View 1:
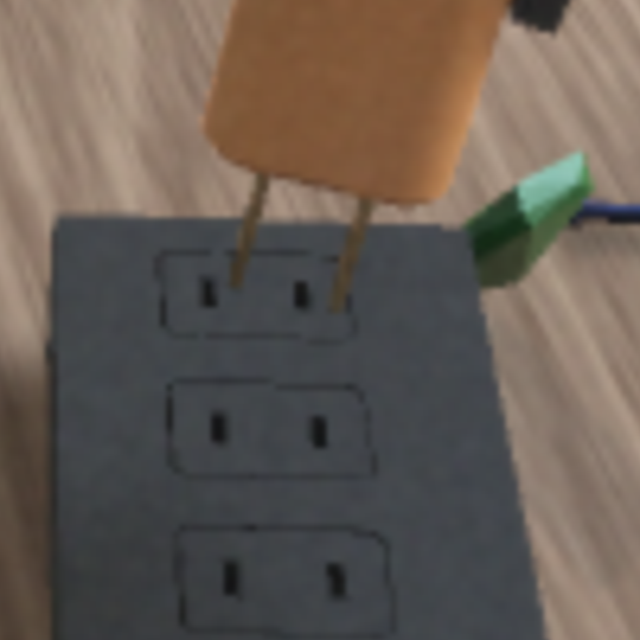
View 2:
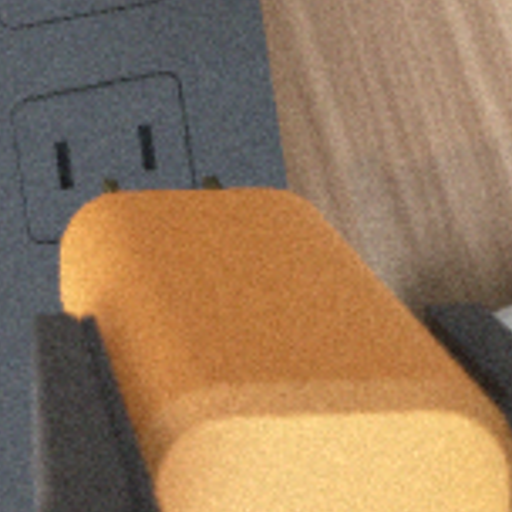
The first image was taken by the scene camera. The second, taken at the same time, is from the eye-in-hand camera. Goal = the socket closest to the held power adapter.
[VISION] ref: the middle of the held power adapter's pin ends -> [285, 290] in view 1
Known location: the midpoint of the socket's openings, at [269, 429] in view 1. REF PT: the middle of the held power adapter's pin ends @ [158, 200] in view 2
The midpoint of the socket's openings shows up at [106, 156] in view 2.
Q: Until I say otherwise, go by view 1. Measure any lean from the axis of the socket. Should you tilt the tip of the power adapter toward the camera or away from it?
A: away
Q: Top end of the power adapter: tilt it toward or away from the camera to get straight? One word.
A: toward
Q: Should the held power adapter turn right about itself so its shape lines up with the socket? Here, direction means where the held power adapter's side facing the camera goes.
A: Yes
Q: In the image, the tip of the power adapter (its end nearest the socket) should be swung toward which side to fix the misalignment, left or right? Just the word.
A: right
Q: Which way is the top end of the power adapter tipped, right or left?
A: It's tipped right.
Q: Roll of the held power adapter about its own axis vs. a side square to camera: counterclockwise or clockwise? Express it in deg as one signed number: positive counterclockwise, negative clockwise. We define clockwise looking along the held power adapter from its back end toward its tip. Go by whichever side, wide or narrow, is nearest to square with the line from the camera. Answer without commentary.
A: 5
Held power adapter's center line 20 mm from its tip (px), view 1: [327, 144]
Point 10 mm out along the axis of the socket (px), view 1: [276, 364]
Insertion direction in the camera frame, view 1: [-0.04, 0.71, 0.70]
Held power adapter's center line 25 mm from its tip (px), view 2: [209, 290]
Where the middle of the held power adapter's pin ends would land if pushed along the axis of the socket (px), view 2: [106, 157]
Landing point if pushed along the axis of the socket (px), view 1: [268, 428]
